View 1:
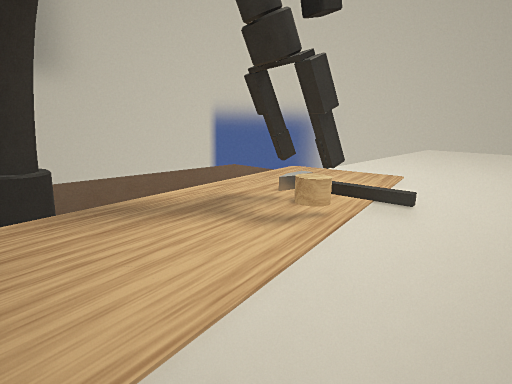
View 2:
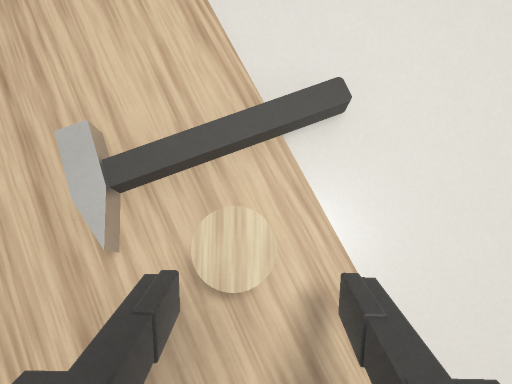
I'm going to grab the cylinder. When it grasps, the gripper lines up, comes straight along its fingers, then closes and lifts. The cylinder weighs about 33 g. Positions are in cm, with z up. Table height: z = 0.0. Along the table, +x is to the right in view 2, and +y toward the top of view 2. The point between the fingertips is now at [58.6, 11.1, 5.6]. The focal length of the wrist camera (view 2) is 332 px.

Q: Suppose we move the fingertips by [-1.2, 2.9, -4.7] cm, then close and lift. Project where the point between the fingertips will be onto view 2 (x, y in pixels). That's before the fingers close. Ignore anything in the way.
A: [239, 238]

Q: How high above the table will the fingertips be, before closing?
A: 0.9 cm

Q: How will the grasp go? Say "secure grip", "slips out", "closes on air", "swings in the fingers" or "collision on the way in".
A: secure grip

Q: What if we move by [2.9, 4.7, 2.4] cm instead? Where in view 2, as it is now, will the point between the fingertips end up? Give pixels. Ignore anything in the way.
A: [329, 178]

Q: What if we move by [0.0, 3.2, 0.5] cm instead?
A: [259, 220]

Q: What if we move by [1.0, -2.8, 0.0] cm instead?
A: [281, 361]

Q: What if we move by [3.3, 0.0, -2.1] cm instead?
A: [322, 290]
